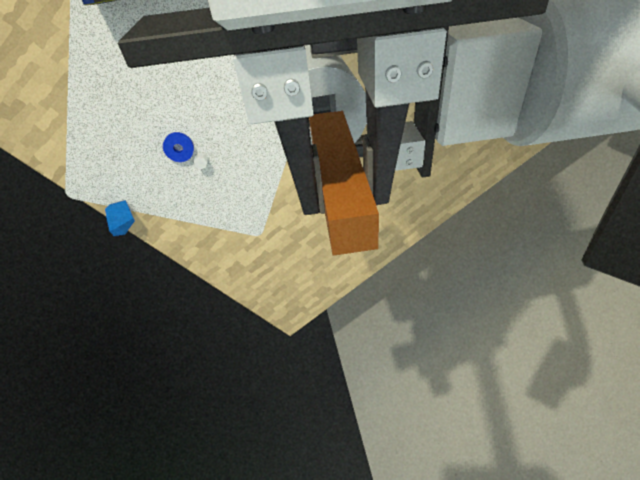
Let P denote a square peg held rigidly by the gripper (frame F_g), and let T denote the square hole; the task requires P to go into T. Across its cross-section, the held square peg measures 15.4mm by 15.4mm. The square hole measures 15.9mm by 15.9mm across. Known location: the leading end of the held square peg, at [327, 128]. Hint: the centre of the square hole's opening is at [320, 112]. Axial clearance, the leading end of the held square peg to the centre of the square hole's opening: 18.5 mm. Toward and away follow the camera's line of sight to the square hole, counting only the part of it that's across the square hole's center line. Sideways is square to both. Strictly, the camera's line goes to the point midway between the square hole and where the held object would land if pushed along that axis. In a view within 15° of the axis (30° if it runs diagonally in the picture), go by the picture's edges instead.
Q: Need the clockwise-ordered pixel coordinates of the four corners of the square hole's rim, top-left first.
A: [302, 98], [335, 93], [337, 124], [306, 129]
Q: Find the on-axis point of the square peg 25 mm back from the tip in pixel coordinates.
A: [334, 157]
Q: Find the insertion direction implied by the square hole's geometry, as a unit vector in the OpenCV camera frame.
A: [-0.19, -0.66, 0.73]
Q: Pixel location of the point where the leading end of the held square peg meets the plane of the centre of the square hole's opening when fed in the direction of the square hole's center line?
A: [320, 112]
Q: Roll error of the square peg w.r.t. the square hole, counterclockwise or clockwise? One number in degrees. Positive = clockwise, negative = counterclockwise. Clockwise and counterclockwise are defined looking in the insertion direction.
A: 0
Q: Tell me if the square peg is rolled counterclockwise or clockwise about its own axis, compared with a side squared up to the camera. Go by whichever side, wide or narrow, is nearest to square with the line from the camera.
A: Clockwise
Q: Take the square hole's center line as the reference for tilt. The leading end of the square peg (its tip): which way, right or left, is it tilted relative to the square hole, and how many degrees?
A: Right, 4°
